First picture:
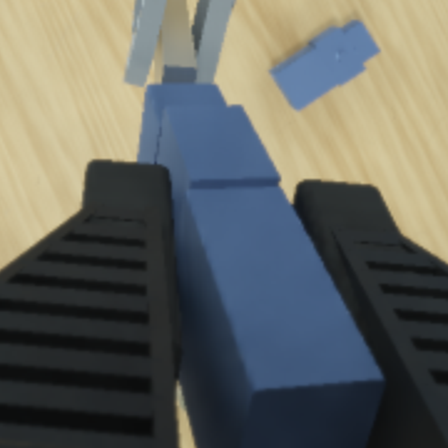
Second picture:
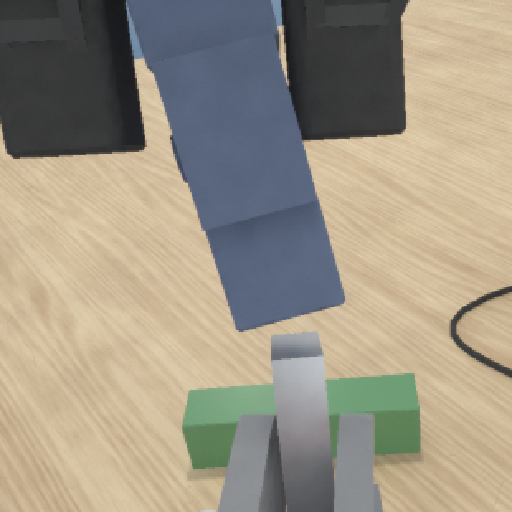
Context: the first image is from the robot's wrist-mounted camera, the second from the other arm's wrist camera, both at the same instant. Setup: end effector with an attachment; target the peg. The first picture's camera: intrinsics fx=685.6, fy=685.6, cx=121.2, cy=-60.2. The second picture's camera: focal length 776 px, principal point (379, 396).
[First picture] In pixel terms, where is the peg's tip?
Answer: (176, 98)
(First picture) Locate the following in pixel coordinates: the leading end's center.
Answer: (175, 130)
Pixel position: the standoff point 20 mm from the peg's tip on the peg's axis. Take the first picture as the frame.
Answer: (184, 187)
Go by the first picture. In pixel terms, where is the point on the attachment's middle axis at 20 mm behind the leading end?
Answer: (214, 236)
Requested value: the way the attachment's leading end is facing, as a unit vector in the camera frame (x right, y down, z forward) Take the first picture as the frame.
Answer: [-0.15, -0.36, 0.92]
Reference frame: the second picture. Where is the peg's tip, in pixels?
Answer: (295, 344)
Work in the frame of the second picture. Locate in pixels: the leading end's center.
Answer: (291, 305)
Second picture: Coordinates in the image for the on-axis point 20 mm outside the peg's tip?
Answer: (274, 130)
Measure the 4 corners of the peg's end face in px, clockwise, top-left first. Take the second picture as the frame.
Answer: (270, 335), (317, 331), (323, 355), (270, 360)
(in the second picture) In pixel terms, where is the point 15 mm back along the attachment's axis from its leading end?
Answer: (247, 155)
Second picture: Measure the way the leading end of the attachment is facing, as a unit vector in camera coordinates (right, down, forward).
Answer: [0.25, 0.93, 0.28]
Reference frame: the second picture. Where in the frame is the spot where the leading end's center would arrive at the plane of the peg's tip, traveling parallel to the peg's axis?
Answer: (294, 337)
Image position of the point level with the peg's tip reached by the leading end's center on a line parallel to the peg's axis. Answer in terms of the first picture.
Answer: (174, 117)
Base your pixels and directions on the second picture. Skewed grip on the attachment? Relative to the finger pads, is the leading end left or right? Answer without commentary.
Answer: Right
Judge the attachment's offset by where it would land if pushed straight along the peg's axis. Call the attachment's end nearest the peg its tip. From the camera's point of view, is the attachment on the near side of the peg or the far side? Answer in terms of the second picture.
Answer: The far side.
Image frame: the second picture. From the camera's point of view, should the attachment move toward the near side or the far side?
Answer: Toward the near side.
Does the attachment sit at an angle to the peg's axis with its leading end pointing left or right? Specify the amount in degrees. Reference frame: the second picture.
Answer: 11 degrees right
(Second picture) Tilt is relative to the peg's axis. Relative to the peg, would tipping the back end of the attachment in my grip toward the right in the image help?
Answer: Yes
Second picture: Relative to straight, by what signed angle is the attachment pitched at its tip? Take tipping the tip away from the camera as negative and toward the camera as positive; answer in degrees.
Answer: +2°
